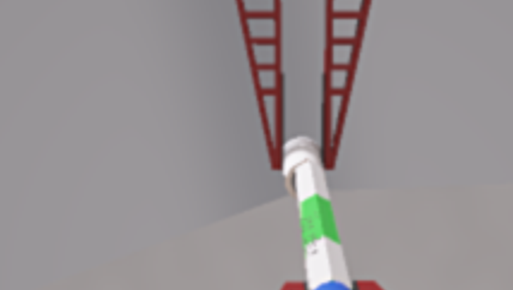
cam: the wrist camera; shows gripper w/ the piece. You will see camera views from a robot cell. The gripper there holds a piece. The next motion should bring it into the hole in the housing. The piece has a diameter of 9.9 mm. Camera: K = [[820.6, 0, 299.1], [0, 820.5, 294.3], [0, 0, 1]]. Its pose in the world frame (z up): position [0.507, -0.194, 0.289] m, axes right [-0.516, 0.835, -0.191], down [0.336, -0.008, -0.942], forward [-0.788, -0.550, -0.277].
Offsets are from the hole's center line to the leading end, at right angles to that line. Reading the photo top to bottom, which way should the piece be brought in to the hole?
Toward the bottom

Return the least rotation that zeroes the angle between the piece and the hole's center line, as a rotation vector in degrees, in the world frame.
[0, 0, 0]

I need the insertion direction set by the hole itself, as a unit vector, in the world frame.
[-0.84, -0.53, 0.12]

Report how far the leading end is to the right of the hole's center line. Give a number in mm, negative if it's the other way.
0.0

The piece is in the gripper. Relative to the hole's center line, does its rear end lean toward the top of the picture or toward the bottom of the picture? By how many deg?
0°
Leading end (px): (306,159)
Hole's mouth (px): (305,181)
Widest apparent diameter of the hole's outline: 29 px
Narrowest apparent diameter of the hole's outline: 28 px
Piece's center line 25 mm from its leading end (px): (309,178)
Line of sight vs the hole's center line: 16°
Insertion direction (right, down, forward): [-0.04, -0.39, 0.92]
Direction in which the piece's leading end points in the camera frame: [-0.04, -0.39, 0.92]

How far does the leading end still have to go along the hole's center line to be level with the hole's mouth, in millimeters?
Unclear at this size: probably 0 to 26 mm. A closer look would settle it.
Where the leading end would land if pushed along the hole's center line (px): (305,156)
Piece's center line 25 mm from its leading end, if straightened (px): (309,178)
